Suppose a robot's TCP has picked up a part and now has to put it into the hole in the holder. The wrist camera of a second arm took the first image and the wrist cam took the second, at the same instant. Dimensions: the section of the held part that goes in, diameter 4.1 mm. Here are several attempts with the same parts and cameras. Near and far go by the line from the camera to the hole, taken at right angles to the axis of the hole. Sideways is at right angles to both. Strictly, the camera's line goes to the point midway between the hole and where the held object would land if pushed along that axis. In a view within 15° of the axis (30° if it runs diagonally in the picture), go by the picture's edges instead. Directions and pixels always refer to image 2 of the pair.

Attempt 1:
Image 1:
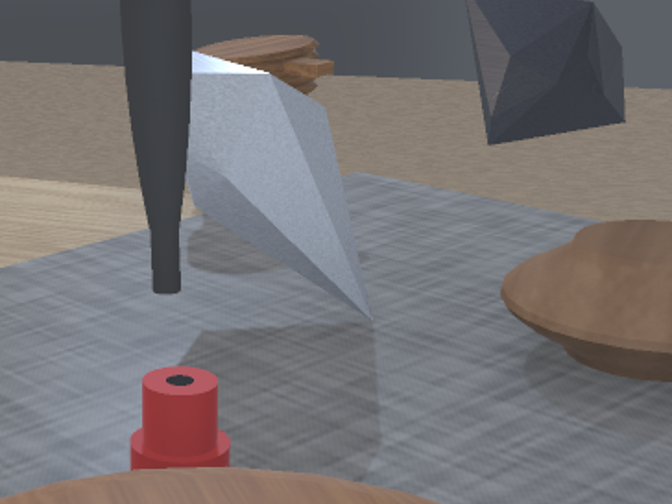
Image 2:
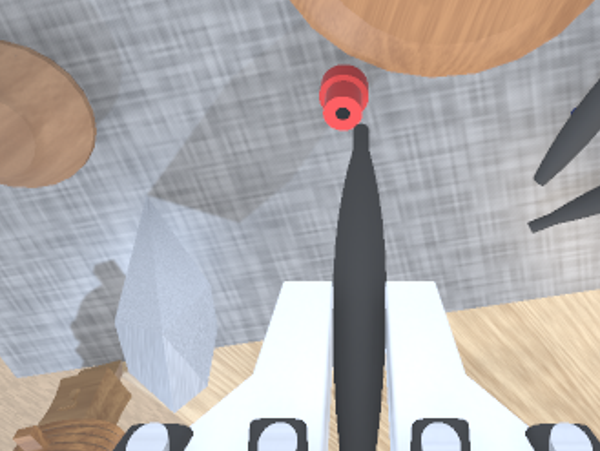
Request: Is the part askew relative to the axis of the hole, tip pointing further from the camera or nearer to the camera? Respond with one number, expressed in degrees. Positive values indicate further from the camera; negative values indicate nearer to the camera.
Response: -5
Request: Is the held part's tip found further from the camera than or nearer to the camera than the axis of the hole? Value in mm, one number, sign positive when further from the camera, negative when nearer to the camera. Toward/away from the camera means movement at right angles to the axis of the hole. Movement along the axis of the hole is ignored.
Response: -5.4
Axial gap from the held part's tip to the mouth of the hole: 17.3 mm

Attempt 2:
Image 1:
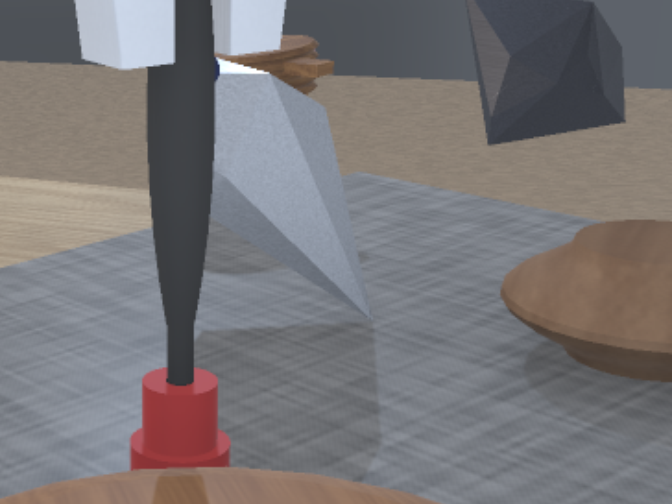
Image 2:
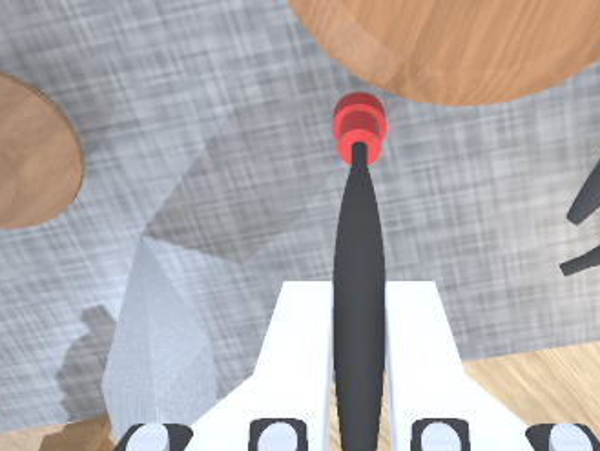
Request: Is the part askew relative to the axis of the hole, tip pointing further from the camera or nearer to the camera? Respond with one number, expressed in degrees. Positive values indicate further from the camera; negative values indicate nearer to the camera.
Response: 0
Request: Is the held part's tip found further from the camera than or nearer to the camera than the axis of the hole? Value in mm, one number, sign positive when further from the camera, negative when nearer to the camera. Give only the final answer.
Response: 0.0
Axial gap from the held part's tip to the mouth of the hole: 0.1 mm

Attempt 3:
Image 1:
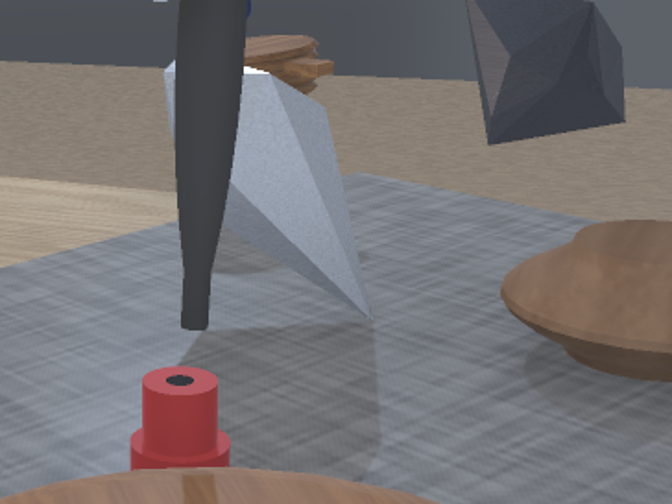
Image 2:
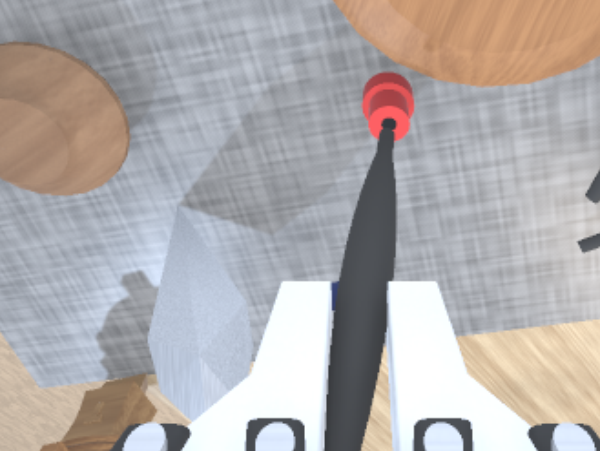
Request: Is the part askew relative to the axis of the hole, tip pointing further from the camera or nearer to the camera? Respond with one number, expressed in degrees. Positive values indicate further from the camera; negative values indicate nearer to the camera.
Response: -4
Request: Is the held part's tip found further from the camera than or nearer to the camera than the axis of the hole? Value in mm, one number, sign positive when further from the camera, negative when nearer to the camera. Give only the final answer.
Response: -2.8
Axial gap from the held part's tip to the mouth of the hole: 9.6 mm

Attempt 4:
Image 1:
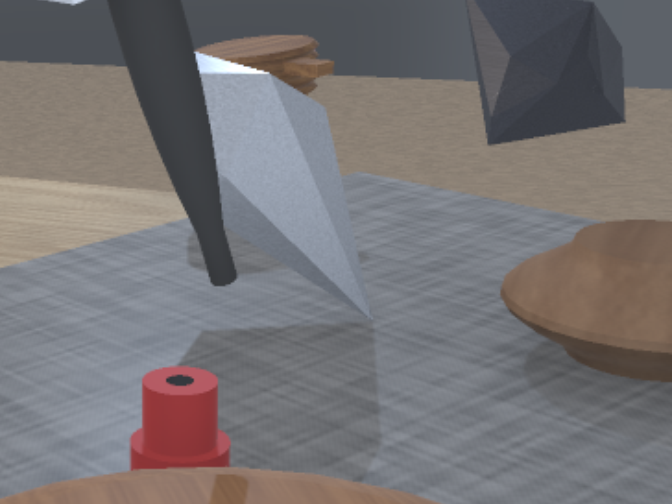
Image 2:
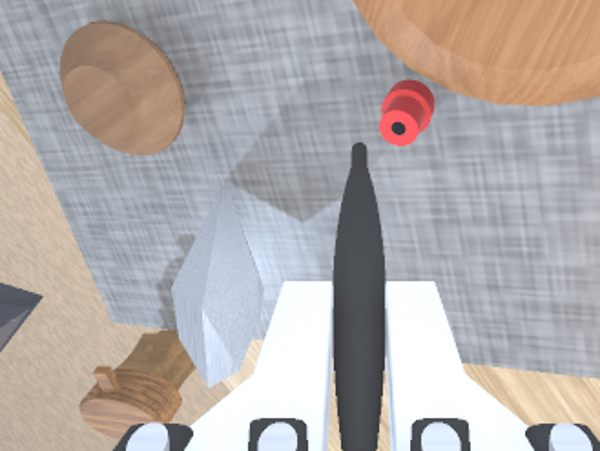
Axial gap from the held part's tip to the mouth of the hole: 15.6 mm
